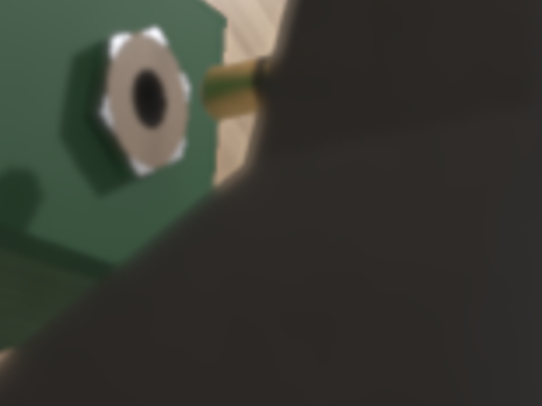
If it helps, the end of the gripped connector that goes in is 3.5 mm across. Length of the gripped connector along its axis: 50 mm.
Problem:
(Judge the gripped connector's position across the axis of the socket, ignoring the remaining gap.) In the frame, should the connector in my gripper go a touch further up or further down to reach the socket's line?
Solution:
up
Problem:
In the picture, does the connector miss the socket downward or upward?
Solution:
It misses downward in the picture.
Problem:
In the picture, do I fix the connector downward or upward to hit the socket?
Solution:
Fix it upward in the picture.
